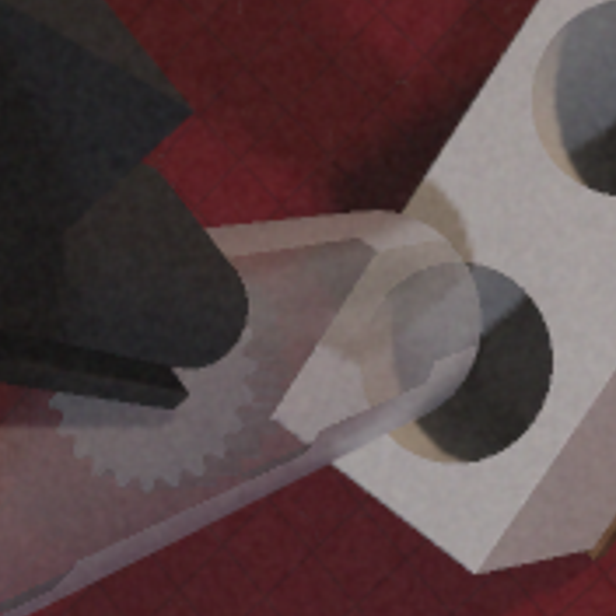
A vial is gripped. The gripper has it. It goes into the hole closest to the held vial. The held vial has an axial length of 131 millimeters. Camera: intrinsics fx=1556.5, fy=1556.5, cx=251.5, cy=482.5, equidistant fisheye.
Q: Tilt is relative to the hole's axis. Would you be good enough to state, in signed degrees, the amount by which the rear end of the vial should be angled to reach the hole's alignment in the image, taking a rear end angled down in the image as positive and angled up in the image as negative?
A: -10°
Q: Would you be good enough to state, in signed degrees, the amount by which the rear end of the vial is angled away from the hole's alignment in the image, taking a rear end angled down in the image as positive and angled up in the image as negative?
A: +10°
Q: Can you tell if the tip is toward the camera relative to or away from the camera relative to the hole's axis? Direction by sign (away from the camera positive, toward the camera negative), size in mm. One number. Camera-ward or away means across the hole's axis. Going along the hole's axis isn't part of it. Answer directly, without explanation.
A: 4.3
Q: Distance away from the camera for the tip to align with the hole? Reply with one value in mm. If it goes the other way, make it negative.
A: -4.3
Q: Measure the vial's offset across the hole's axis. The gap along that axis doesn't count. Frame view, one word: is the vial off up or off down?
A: up
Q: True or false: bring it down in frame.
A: True
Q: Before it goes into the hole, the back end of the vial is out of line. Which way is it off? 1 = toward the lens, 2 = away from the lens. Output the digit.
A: 1
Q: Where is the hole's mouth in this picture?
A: [455, 362]
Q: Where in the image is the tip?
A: [380, 317]
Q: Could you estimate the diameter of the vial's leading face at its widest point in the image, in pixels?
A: 192 px
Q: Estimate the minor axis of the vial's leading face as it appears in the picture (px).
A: 179 px
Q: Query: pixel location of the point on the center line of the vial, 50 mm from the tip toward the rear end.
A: [221, 364]
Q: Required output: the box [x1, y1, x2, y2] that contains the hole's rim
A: [360, 262, 552, 464]
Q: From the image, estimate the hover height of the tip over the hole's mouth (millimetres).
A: 22.5 mm
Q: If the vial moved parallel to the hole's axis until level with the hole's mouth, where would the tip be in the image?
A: [433, 330]
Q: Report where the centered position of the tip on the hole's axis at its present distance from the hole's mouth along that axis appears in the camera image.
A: [402, 352]
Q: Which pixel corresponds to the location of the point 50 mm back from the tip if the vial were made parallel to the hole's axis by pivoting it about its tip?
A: [211, 276]
